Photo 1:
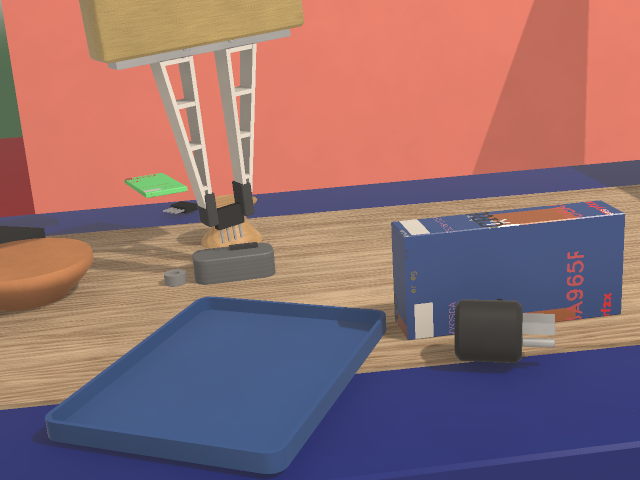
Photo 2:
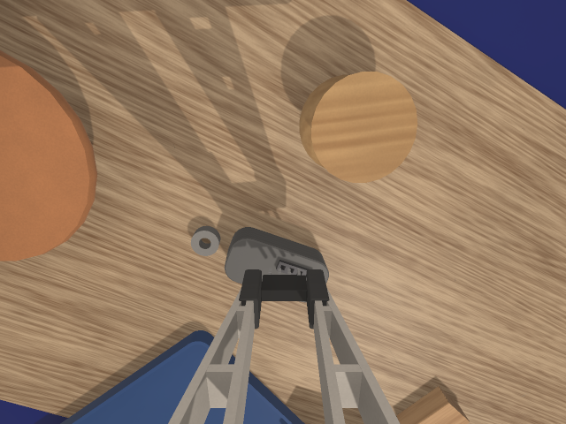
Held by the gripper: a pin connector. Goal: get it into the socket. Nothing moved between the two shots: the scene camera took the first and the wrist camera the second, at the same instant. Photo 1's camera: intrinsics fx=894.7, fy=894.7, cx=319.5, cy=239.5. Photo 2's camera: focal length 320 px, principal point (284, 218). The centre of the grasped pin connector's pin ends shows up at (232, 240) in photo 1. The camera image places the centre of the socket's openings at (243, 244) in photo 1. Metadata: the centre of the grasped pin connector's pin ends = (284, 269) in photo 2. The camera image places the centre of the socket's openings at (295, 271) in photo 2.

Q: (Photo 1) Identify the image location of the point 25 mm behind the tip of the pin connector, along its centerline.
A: (226, 207)
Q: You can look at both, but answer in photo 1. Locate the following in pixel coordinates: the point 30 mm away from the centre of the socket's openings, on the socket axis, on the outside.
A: (239, 205)
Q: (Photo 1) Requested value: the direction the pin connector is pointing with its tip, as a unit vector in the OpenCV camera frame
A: [0.14, 0.94, 0.32]
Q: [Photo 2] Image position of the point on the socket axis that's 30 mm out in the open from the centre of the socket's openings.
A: (302, 303)
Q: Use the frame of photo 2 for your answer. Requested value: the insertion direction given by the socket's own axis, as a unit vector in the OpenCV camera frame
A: [-0.07, -0.34, 0.94]
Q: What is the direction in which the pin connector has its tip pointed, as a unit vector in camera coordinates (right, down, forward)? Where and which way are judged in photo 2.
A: [0.01, -0.32, 0.95]
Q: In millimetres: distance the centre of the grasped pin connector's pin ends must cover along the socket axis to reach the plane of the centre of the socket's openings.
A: 3.7 mm
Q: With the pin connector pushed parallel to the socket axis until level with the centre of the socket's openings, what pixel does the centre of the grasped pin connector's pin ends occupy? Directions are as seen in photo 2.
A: (284, 266)
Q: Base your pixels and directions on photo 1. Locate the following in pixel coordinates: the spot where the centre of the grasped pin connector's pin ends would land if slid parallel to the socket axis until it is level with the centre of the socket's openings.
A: (233, 245)
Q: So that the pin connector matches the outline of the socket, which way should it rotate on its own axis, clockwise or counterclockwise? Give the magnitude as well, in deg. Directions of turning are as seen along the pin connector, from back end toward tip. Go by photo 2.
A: clockwise, 22°
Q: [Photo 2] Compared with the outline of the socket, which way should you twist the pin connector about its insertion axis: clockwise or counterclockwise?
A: Twist it clockwise.
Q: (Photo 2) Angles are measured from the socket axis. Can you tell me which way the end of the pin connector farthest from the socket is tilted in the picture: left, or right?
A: Left
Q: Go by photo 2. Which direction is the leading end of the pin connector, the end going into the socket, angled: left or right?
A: right
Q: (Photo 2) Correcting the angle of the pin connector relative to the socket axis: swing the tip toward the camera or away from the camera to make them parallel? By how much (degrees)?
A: toward, 2°
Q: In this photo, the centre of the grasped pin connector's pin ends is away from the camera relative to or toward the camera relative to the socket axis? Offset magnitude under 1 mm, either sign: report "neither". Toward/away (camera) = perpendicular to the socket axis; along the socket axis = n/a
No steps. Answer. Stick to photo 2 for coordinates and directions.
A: toward
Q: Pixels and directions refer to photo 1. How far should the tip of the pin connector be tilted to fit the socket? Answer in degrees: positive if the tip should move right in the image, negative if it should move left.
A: -5°
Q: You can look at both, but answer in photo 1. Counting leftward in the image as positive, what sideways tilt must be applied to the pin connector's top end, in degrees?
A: -5°
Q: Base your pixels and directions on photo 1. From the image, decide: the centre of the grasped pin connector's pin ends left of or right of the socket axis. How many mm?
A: left, 7.4 mm
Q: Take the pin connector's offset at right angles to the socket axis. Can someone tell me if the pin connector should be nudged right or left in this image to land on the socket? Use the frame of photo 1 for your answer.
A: It should be nudged right.
